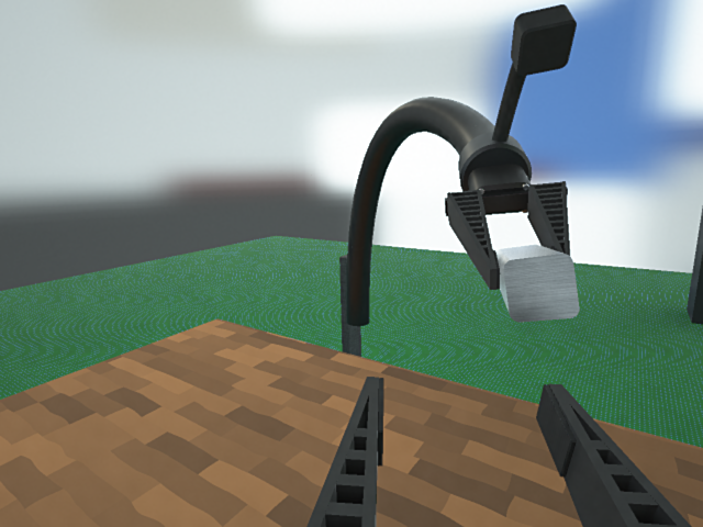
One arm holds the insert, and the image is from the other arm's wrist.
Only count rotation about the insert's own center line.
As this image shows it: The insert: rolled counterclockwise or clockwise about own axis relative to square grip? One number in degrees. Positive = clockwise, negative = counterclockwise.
-4.3
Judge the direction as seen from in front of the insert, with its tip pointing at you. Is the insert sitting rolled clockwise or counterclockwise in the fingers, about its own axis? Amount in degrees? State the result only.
Counterclockwise, 4.3 degrees
